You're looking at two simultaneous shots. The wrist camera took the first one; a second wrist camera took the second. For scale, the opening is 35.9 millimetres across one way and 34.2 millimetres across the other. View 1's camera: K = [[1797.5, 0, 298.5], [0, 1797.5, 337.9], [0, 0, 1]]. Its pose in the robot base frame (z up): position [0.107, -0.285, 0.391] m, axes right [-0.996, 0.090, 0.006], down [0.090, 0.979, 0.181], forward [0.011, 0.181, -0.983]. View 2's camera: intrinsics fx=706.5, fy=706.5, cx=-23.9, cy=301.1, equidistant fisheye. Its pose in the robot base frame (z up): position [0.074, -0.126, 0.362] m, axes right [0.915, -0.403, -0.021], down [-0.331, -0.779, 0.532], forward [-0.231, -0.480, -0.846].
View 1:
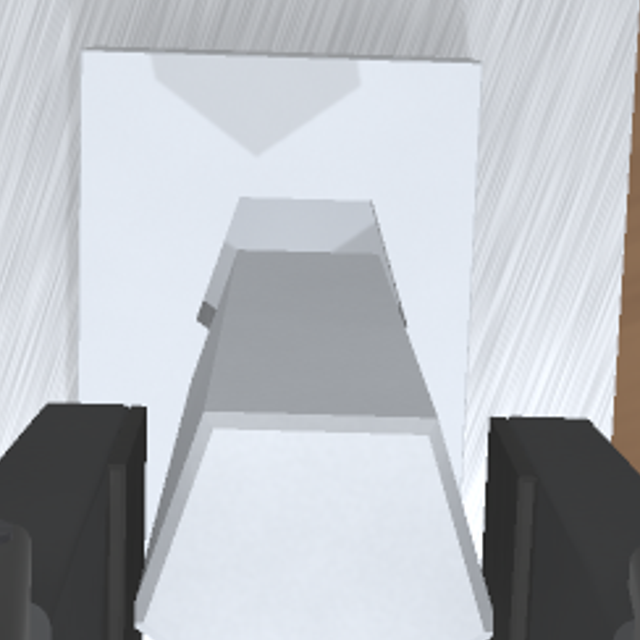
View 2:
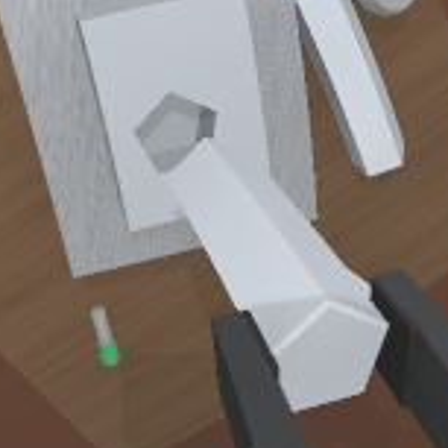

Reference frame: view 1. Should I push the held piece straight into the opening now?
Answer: Yes. It's lined up and straight, so slide it straight in.
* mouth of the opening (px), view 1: (302, 289)
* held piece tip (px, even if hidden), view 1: (305, 345)
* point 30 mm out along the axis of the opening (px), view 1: (304, 319)
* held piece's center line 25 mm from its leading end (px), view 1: (306, 381)
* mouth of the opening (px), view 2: (178, 134)
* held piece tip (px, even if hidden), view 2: (211, 179)
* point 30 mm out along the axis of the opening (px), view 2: (196, 160)
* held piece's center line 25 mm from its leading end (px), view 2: (232, 210)
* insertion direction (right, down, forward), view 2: [0.02, -0.53, 0.85]
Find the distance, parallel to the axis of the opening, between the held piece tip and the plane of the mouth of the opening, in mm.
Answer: Hard to tell from this far: probably 32 to 63 mm. A closer look would settle it.
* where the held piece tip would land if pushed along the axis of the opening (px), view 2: (178, 133)
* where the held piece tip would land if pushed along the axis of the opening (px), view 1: (302, 291)
